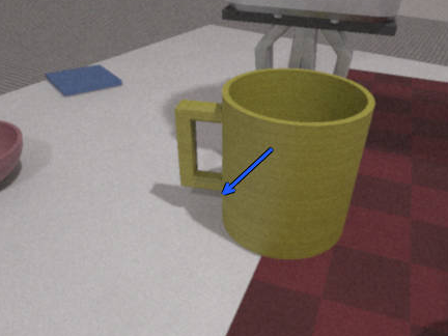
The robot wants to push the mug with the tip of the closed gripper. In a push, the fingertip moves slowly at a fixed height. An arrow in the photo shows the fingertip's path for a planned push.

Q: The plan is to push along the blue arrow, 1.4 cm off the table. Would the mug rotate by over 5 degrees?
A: Yes
